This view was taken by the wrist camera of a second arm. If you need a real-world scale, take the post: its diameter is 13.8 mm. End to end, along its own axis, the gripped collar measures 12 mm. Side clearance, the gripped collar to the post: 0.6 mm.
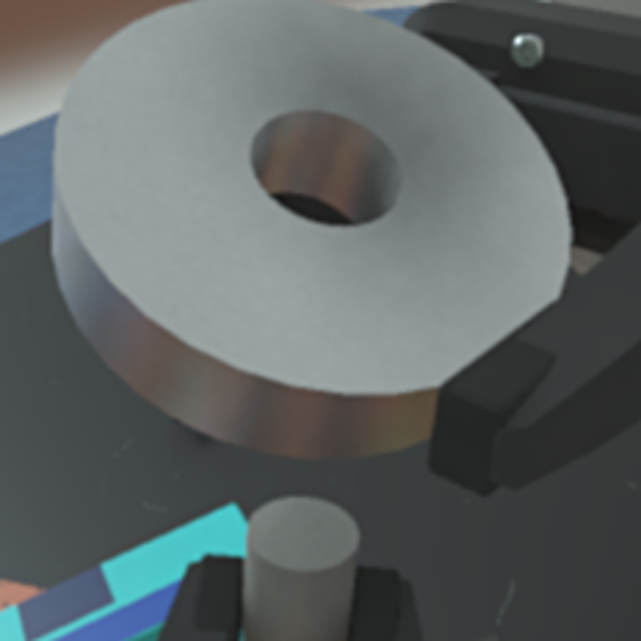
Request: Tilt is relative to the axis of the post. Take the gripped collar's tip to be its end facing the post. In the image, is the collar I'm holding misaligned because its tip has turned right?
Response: No
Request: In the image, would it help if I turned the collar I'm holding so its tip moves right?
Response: Yes
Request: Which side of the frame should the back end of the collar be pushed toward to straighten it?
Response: Left
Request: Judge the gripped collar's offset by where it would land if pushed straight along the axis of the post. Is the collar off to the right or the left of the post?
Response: It's off to the left.
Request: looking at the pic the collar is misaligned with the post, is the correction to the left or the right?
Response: to the right
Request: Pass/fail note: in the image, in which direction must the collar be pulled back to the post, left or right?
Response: Right
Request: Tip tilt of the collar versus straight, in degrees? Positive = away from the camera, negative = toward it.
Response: +27°
